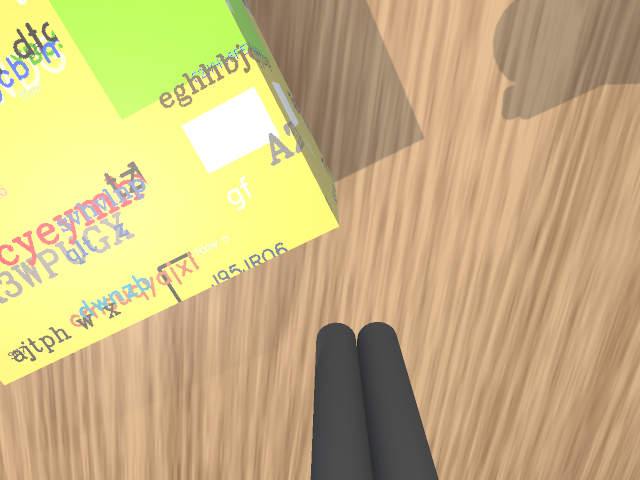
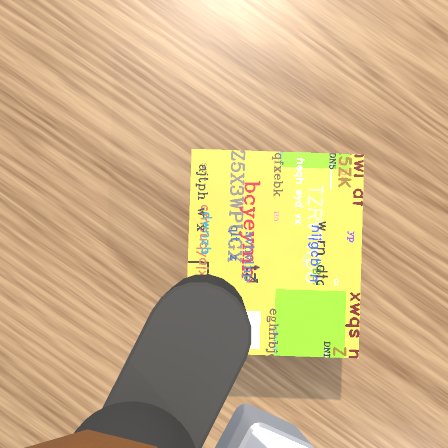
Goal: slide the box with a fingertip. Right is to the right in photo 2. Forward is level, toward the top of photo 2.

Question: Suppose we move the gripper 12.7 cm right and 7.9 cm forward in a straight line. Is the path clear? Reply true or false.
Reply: true
